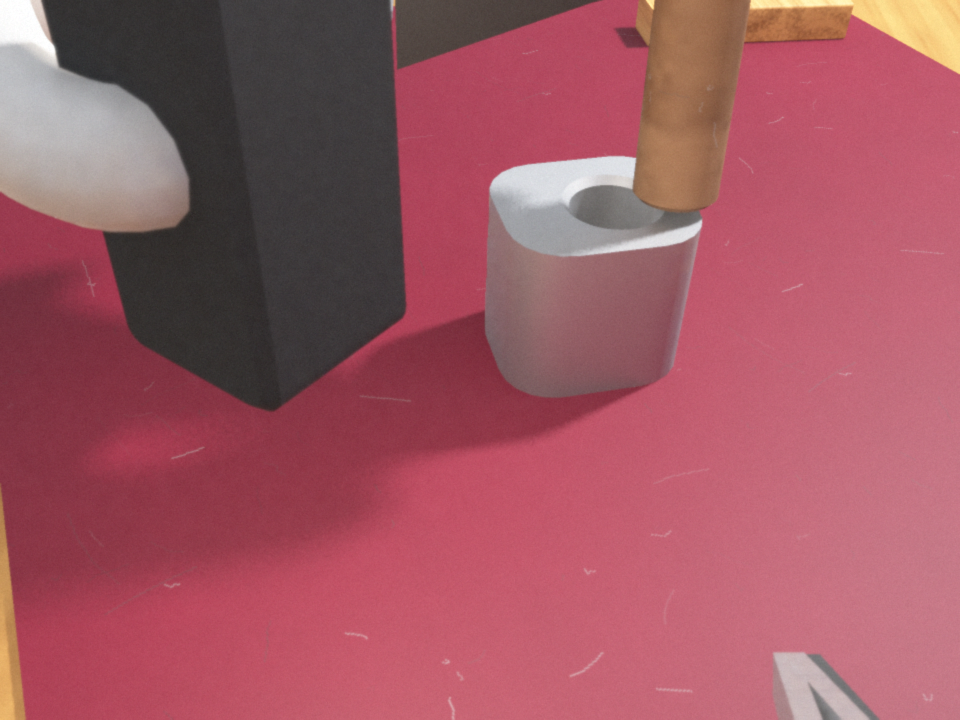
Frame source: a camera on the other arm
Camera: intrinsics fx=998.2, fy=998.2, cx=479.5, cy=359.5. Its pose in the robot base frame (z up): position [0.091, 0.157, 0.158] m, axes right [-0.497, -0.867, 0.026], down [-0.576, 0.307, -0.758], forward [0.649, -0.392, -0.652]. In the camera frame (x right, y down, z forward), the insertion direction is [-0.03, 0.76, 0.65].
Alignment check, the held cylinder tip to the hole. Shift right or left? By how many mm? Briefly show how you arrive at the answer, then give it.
Tip at (674, 197), hole at (613, 201)
Gap along the axis ≈ 1.2 mm
Pushed straight in, it lands at (673, 202)
Its miss has a component of 59.3 px right
Scale that way ≈ 4.62 px/mm
Offset = 59.3 / 4.62 = 12.8 mm
Answer: Left, 12.8 mm
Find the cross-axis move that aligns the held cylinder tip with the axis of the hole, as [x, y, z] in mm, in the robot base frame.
[6.4, 11.5, 0.0]
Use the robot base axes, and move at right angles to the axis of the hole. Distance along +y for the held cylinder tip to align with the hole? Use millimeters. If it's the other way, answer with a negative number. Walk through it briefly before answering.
Move right ≈ -12.8 mm, along [-0.66, -0.75, 0.00]
Move farther from the camera ≈ -2.8 mm, along [0.75, -0.66, 0.00]
y: -12.8 × -0.75 + -2.8 × -0.66 = 11.4 mm
Answer: 11.4
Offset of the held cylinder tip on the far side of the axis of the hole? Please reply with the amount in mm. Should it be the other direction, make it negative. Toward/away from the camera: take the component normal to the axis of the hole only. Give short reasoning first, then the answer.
Tip at (674, 197), hole at (613, 201)
Gap along the axis ≈ 1.2 mm
Pushed straight in, it lands at (673, 202)
Its miss has a component of 6.7 px farther from the camera
Scale that way ≈ 2.39 px/mm
Offset = 6.7 / 2.39 = 2.8 mm
Answer: 2.8
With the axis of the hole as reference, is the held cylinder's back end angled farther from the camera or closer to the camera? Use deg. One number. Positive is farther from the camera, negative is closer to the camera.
8
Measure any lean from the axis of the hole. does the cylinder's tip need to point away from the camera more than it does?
yes
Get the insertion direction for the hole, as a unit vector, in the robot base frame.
[0.00, 0.00, -1.00]
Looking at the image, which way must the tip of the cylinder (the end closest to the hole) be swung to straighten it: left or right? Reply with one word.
left
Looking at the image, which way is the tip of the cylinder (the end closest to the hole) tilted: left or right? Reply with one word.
right
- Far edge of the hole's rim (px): (617, 179)
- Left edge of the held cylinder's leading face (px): (637, 193)
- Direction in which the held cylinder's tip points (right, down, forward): [-0.03, 0.84, 0.54]
